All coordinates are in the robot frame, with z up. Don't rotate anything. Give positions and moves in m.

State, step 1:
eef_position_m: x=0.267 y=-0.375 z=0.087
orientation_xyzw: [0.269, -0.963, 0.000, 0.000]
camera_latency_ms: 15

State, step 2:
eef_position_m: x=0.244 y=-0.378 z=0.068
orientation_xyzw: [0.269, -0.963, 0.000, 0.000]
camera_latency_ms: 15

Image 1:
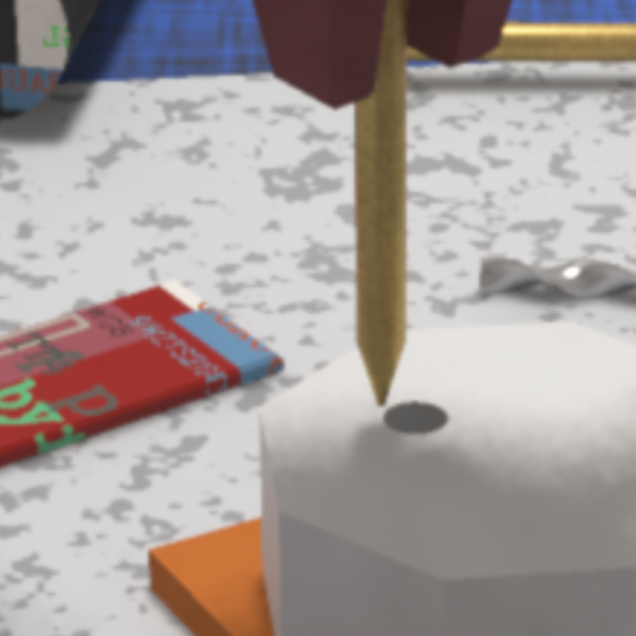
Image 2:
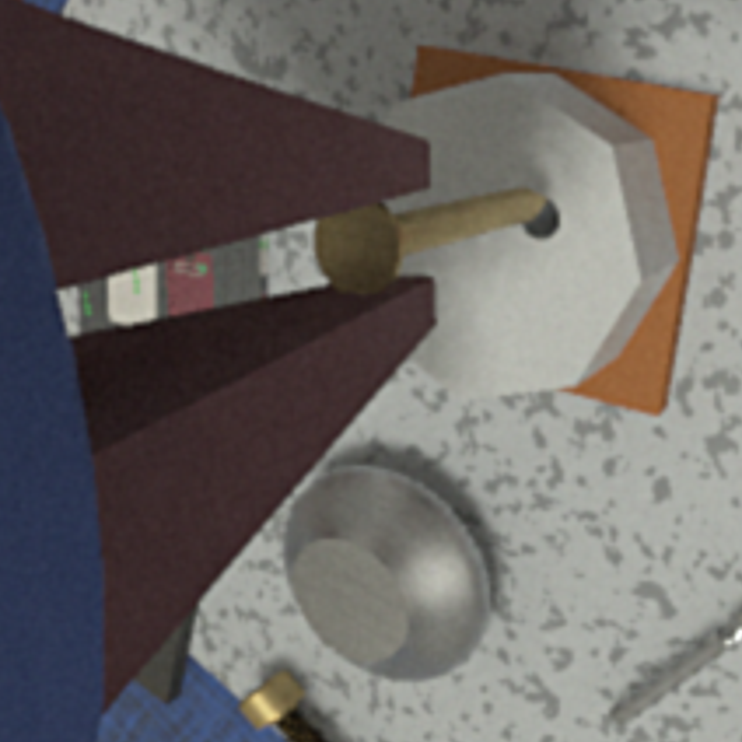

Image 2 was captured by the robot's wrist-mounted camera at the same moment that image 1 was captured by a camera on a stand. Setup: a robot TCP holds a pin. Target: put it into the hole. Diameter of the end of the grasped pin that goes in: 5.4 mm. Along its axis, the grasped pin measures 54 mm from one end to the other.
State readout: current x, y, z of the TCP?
x=0.244 y=-0.378 z=0.068
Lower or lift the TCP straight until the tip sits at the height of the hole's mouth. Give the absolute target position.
x=0.244 y=-0.378 z=0.066
